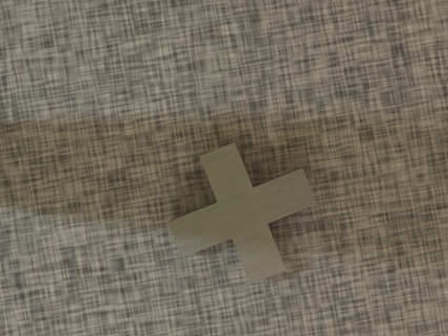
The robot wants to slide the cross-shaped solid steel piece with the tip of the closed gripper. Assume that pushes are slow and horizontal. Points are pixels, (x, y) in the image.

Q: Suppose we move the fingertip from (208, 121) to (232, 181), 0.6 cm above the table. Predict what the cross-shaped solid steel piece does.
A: It slides along with almost no turn.
